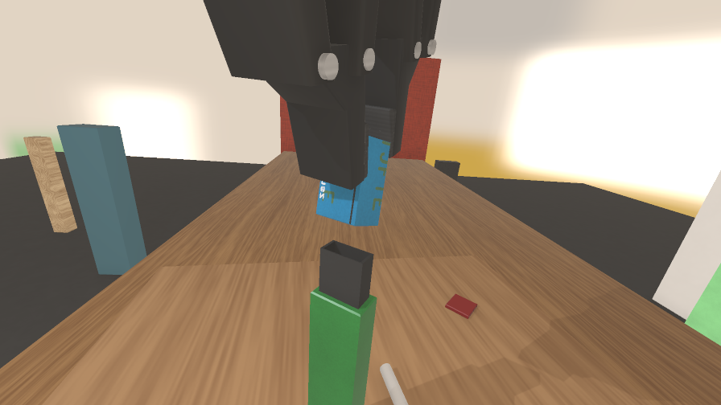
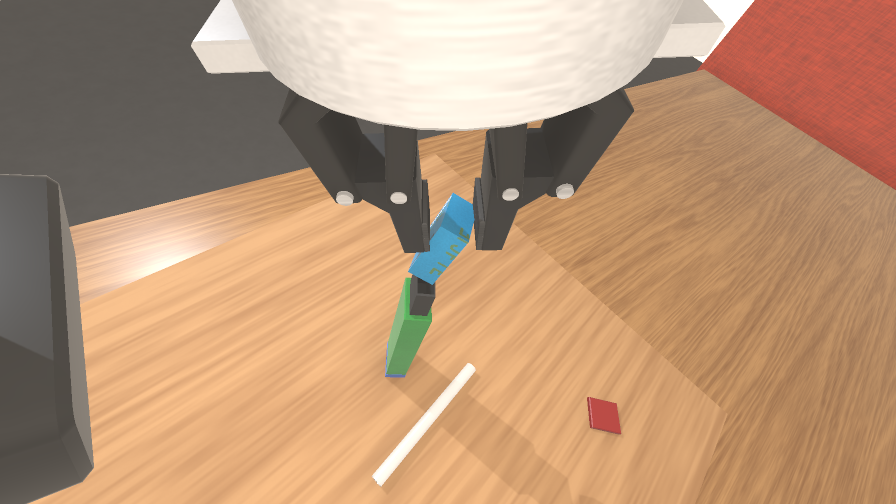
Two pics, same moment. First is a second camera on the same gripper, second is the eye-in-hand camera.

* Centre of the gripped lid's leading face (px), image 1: (345, 219)
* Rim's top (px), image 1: (346, 251)
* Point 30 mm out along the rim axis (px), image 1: (352, 175)
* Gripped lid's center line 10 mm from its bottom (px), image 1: (349, 192)
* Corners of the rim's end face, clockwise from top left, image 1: (320, 247), (333, 239), (373, 254), (362, 263)
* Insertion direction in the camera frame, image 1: [-0.07, 0.94, 0.33]
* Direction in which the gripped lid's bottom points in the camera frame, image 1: [-0.14, 0.99, 0.09]
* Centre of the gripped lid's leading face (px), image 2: (426, 260)
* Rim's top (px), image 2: (425, 277)
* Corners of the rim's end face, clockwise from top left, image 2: (416, 259), (434, 261), (435, 297), (416, 295)
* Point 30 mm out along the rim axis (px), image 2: (440, 238)
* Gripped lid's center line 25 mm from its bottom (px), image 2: (455, 222)
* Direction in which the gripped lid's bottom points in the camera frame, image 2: [-0.46, 0.57, 0.68]
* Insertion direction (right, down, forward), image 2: [-0.22, 0.56, 0.80]
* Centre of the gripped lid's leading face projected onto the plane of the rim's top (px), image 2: (420, 277)
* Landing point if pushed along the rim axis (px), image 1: (343, 253)
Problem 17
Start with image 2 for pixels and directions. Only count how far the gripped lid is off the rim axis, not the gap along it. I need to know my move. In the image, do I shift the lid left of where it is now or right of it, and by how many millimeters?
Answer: Right of it, 2.2 mm
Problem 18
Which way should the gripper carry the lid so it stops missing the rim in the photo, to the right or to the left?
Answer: It should carry it to the right.
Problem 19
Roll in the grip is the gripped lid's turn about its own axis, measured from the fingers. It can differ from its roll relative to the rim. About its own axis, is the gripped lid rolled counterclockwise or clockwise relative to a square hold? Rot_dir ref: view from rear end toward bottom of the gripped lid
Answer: Clockwise
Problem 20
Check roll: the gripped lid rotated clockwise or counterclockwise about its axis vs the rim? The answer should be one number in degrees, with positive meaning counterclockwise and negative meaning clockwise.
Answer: -18
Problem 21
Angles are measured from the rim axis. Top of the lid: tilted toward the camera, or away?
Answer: Away
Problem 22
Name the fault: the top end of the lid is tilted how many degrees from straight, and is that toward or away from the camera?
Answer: 8 degrees away from the camera
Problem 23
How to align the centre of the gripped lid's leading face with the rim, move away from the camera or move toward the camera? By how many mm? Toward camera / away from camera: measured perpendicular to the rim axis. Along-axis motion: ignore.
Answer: Away, 0.7 mm
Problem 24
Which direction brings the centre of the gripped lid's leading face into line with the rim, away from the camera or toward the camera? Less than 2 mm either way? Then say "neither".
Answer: neither
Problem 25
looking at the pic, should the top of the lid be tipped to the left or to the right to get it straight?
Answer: left
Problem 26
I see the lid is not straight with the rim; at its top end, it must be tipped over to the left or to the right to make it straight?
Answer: It must be tipped to the left.
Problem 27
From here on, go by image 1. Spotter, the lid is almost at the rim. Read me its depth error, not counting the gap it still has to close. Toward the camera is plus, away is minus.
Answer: +2.0 mm
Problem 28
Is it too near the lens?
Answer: Yes
